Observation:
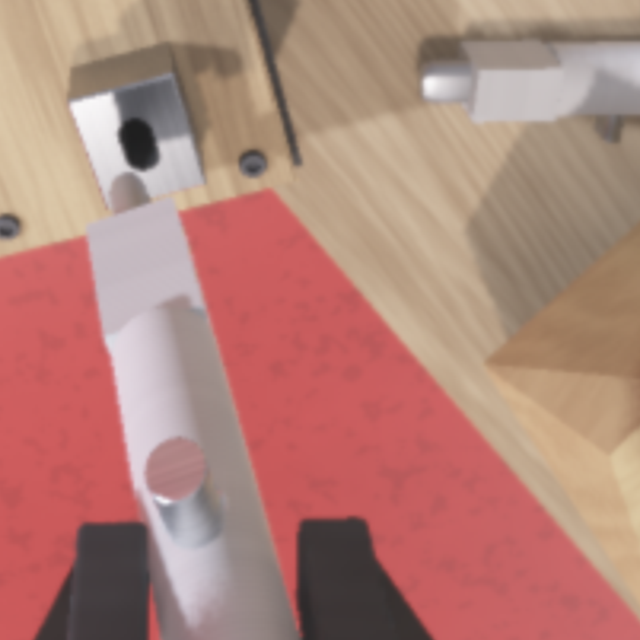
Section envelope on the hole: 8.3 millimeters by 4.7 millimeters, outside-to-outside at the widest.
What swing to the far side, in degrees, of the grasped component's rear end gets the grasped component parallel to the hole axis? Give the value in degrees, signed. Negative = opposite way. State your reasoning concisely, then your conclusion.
If it were straight, the grasped component would be seen about 37° from end-on
It's seen about 45° from end-on
Its rear end leans 45 - 37 = 8° to the far side, so its tip points to the near side
=> -8

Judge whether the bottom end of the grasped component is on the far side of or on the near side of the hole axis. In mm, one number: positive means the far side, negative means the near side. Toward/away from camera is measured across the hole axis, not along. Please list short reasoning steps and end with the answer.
Tip at [128, 190], hole at [138, 145]
Gap along the axis ≈ 8.8 mm
Pushed straight in, it lands at [128, 147]
Its miss has a component of 2.5 px to the far side
Scale that way ≈ 6.59 px/mm
Offset = 2.5 / 6.59 = 0.4 mm
=> +0.4

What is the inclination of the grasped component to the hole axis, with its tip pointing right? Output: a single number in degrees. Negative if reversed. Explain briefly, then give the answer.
Tip at [128, 190]
30 mm back along its center line: [181, 423]
If it were straight, that would be at [130, 399]
The difference has a component of 50.4 px right
At about 10.9 px/mm, that's 50.4 / 10.9 = 4.6 mm
Its rear end leans asin(4.6 / 30) = 9° that way, so its tip points left
=> -9

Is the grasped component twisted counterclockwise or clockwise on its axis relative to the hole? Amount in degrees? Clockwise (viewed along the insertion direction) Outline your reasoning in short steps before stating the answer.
Across its tip, its midline runs from [114, 195] to [142, 186]
Matched to the hole, that would run from [115, 195] to [142, 186]
So it's rolled about 1° clockwise
=> 1° clockwise

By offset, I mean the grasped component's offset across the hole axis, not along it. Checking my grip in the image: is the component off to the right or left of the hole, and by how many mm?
Left, 1.3 mm

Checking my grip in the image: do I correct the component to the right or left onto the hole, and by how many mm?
Right, 1.3 mm

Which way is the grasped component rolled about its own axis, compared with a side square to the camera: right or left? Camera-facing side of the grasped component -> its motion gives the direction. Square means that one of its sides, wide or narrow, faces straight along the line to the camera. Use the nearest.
Left
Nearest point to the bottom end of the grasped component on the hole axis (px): [139, 187]
